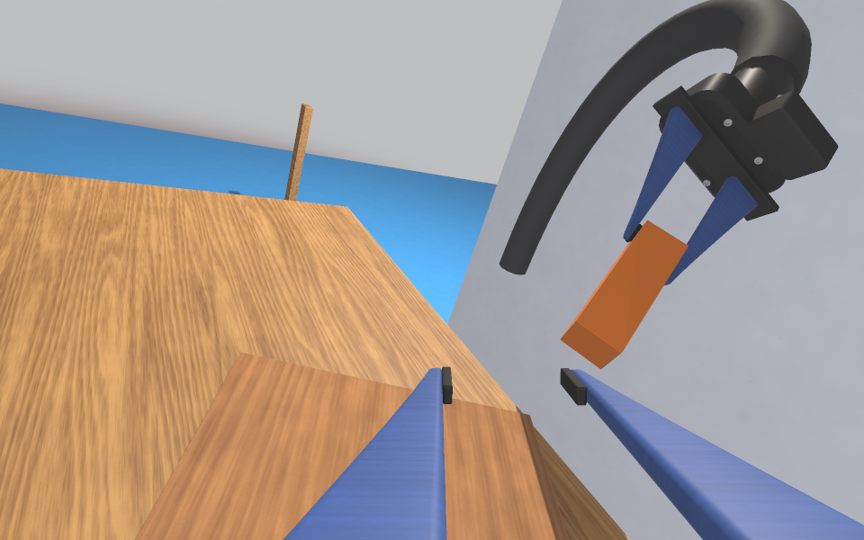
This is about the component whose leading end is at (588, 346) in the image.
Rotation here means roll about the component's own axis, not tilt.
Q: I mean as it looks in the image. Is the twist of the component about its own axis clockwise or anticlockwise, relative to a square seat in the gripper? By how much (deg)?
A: anticlockwise, 23°

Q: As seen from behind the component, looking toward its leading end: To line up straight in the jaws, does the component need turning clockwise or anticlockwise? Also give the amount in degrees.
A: anticlockwise, 23°

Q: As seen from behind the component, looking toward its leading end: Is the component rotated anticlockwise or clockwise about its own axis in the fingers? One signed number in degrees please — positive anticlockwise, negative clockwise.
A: -23
